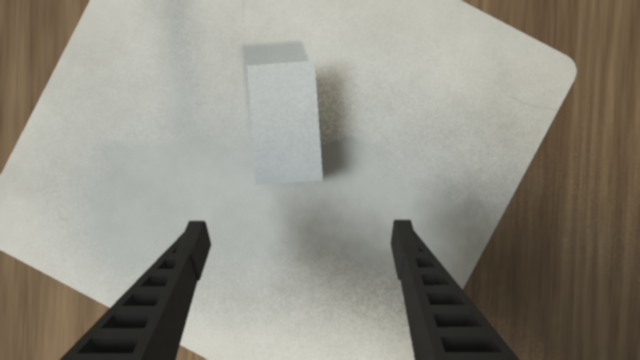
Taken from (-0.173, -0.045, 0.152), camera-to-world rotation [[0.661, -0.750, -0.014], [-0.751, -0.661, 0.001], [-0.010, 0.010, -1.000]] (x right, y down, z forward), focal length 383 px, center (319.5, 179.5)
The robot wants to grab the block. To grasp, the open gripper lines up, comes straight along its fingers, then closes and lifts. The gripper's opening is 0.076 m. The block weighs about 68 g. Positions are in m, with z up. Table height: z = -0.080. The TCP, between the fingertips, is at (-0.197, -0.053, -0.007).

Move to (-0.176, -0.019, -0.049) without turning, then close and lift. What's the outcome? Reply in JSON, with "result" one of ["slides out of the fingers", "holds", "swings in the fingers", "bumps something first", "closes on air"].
{"result": "holds"}

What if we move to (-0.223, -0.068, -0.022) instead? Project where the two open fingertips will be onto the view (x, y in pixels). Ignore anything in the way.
(207, 292) and (374, 292)
